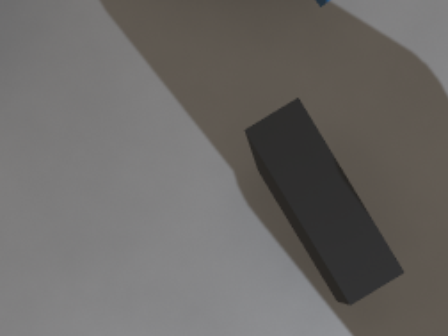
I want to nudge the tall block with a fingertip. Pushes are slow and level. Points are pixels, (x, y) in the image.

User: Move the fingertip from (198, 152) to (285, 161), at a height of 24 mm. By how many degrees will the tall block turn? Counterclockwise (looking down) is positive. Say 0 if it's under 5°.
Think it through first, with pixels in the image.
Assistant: In the image, it goes mostly right.
The center of mass is at (320, 214). Projected to the push's height, it's at (319, 219).
The push's line passes above the center of mass.
Pushing right, above the center of mass, turns it clockwise.
Answer: -19
